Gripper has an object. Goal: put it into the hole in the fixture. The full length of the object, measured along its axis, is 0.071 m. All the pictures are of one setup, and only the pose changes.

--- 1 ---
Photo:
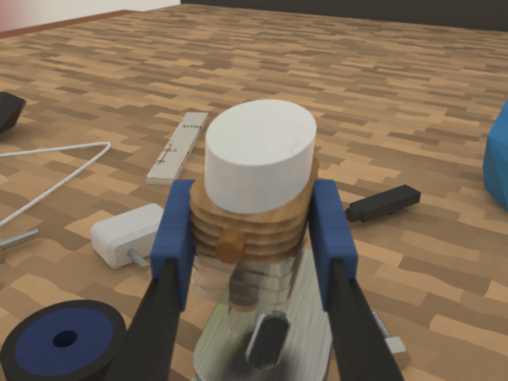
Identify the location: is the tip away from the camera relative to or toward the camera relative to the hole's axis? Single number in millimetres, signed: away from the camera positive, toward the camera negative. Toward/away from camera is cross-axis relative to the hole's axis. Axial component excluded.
+4
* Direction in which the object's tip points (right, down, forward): [-0.07, 0.87, 0.48]

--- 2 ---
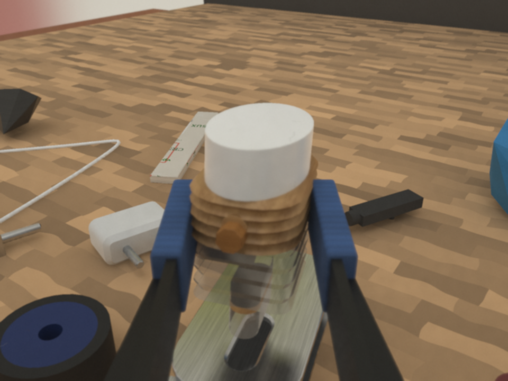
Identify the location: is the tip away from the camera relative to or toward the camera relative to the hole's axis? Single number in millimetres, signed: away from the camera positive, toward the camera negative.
0
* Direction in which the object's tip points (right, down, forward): [-0.05, 0.92, 0.40]

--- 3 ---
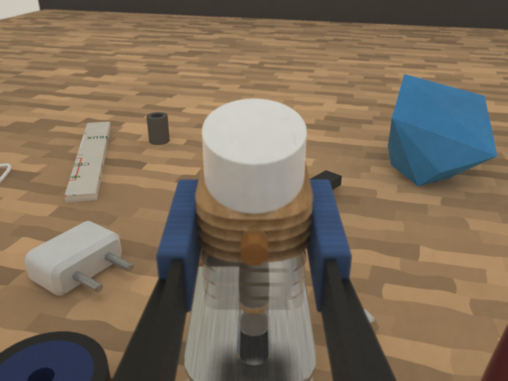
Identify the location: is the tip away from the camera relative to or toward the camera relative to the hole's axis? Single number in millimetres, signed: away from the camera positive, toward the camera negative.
0
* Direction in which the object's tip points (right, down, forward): [0.00, 0.88, 0.47]

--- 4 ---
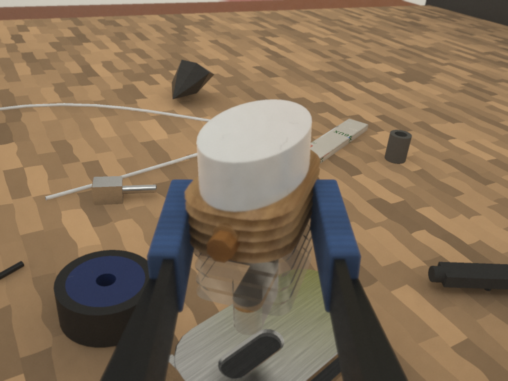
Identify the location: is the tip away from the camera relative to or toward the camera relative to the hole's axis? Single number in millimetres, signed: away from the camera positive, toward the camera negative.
0
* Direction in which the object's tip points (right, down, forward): [0.00, 0.88, 0.47]

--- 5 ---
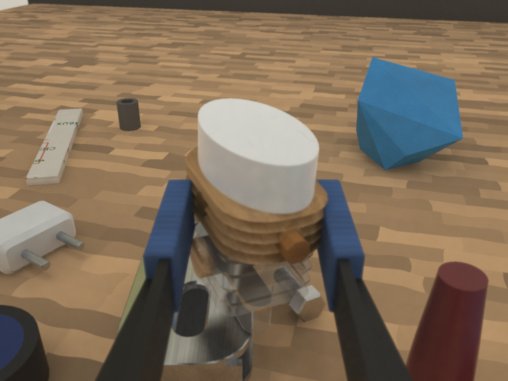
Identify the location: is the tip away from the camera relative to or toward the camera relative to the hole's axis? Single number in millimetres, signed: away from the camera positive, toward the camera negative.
-3
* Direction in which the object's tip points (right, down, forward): [-0.05, 0.87, 0.48]

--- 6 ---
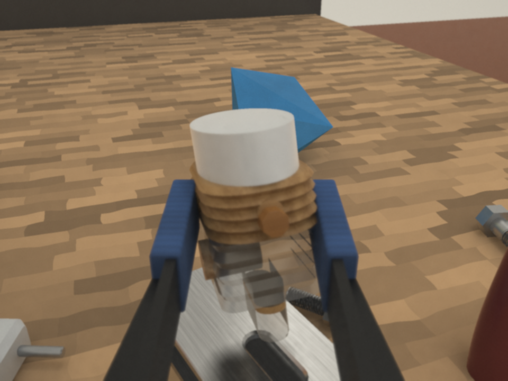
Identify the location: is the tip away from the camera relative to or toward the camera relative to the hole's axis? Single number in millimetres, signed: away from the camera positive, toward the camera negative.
+6
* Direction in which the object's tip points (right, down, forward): [0.13, 0.95, 0.28]

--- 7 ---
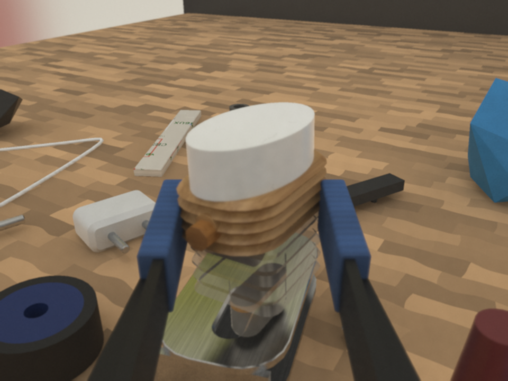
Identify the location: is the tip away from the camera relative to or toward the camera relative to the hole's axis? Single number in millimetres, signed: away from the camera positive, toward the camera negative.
-5
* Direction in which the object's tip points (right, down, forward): [0.03, 0.91, 0.41]
